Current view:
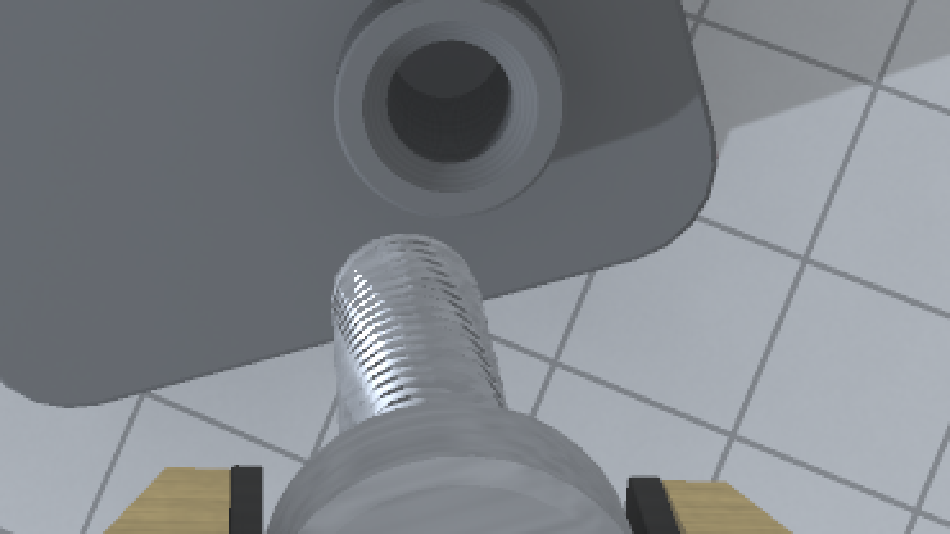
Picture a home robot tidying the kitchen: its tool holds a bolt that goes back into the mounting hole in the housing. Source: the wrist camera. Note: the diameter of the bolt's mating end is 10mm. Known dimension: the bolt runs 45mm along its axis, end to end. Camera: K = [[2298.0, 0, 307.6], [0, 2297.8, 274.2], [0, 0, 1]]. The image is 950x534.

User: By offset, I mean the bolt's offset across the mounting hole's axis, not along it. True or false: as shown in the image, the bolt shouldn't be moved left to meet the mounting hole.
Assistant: True
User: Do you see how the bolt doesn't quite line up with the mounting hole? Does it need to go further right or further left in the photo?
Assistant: It needs to go further right.
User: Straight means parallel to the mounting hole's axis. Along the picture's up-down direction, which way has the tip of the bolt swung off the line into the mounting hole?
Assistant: Upward
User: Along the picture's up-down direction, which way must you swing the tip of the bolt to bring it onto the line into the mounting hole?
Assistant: Downward
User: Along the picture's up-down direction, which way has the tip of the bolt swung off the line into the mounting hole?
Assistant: Upward
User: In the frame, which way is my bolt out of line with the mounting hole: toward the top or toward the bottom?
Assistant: bottom
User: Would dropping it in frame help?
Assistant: No
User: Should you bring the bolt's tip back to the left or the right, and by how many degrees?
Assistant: The right, 3°
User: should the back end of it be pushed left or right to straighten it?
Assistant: left
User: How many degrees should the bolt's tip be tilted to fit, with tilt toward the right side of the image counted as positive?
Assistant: 3°
